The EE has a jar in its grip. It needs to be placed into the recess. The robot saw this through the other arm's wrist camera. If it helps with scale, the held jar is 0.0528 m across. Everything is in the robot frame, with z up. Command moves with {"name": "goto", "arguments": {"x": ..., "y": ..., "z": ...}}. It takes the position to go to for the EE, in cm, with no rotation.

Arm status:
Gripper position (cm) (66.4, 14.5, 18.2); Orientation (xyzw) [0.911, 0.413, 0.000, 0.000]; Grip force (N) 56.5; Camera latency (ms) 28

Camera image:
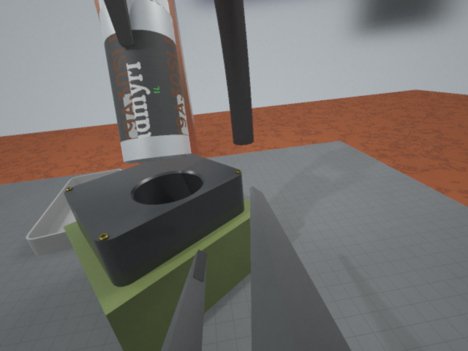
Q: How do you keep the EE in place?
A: {"name": "goto", "arguments": {"x": 66.4, "y": 14.5, "z": 18.2}}
